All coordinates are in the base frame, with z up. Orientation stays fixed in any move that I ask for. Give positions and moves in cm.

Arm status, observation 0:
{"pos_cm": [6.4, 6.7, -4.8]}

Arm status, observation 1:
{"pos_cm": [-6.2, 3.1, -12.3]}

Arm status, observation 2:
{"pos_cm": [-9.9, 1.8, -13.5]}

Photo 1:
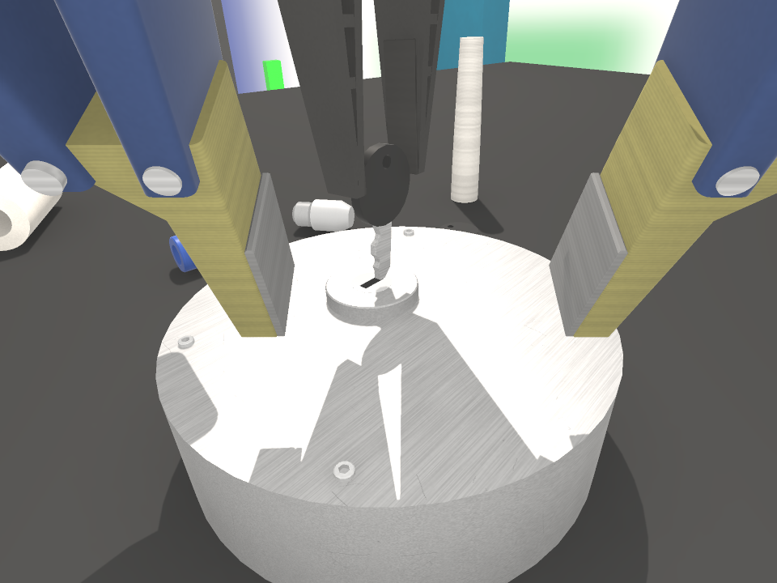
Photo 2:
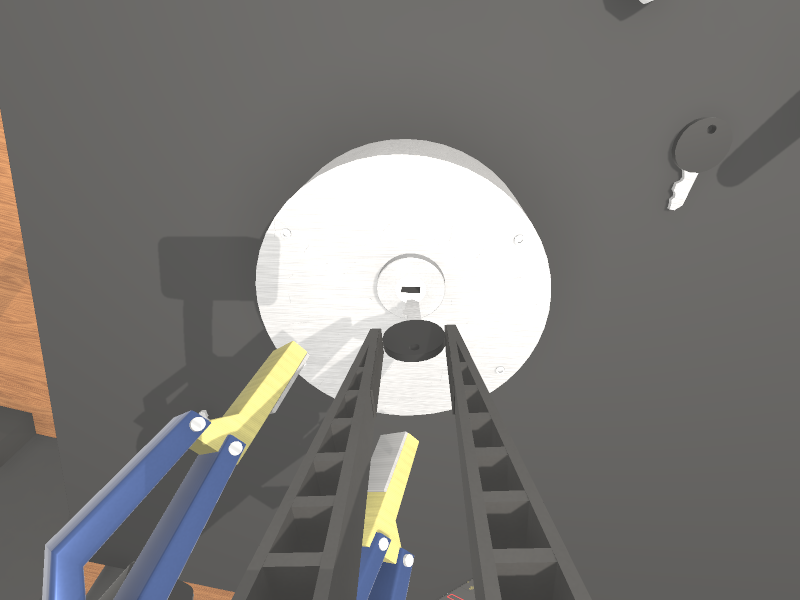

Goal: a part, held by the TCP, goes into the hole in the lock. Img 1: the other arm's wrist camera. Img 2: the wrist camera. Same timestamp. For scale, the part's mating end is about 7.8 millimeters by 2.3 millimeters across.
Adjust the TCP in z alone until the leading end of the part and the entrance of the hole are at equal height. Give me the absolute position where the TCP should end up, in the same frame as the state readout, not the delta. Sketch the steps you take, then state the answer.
Now at [-9.9, 1.8, -13.5]
Move by [0.0, 0.0, -0.3]
x: -9.9 + 0.0 = -9.9
y: 1.8 + 0.0 = 1.8
z: -13.5 - 0.3 = -13.8
Answer: [-9.9, 1.8, -13.8]
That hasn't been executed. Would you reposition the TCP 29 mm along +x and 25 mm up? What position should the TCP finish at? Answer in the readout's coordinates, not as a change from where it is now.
[-7.0, 1.8, -11.0]
